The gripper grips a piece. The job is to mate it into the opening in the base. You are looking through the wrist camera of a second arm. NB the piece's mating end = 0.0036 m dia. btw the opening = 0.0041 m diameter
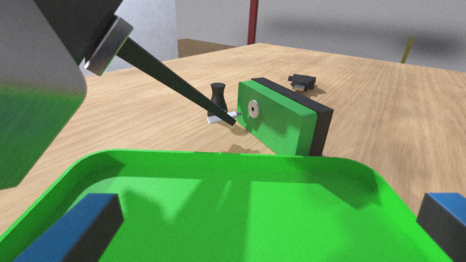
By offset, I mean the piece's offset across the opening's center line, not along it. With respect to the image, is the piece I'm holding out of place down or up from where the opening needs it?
down
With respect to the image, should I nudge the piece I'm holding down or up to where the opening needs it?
up
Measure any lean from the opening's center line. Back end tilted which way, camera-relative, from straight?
Away from the camera.
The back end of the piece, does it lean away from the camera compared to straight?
Yes
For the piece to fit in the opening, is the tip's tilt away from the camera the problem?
No
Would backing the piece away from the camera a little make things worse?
Yes
